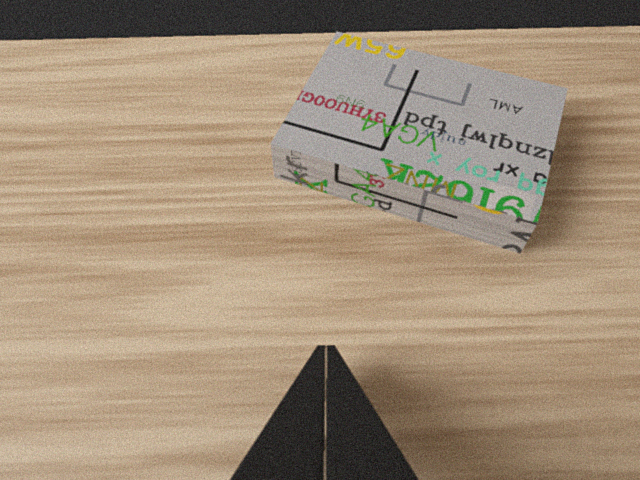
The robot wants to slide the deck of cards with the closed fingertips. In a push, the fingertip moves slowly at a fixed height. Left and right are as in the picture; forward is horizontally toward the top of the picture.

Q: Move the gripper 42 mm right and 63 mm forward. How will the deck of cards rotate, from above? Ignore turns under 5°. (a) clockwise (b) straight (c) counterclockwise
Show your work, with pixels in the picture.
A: The push goes from (325, 366) to (459, 175).
In the picture, it goes mostly up.
The center of mass is at (420, 133).
The push's line passes right of the center of mass.
Pushing up, right of the center of mass, turns it counterclockwise.
Answer: c
